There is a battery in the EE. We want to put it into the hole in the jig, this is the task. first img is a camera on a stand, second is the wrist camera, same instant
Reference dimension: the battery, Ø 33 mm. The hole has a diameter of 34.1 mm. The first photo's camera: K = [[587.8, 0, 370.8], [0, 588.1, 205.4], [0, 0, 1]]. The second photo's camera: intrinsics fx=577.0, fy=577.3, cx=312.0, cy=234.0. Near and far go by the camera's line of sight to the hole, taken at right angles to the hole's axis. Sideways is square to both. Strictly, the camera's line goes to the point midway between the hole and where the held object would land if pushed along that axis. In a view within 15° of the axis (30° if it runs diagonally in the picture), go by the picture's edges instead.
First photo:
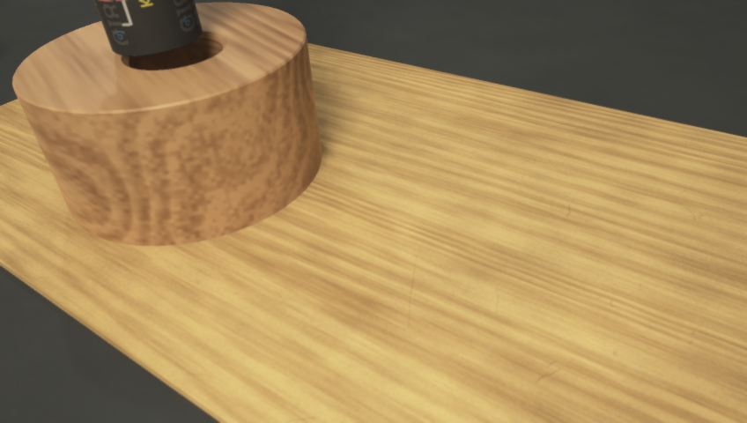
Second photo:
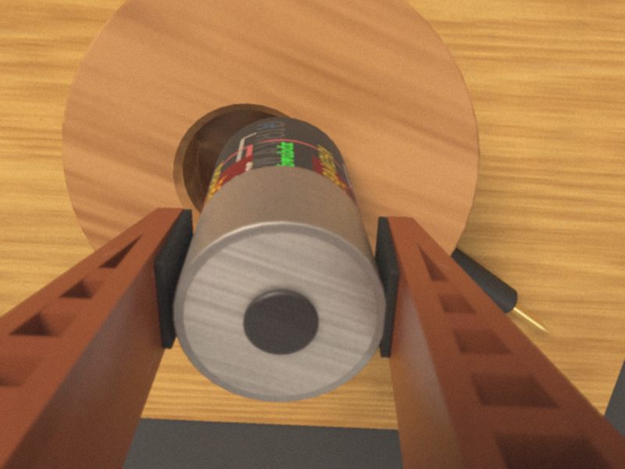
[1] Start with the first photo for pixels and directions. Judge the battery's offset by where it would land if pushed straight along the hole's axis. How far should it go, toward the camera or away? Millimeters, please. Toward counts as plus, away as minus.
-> +6.6 mm
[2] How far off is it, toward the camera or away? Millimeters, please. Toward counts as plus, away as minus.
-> -6.6 mm
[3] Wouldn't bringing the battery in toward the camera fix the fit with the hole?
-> Yes
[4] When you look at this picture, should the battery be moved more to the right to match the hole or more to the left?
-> right
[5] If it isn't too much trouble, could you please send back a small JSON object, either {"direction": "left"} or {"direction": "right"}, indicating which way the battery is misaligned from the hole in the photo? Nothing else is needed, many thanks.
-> {"direction": "left"}
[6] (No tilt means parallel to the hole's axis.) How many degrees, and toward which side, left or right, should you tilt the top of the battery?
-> 2 degrees, right
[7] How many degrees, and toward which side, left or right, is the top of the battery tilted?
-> 2 degrees, left
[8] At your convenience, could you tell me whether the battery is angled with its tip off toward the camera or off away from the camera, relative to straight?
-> Toward
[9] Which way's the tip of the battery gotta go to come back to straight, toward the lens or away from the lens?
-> Away
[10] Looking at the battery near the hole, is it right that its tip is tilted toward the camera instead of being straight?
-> Yes
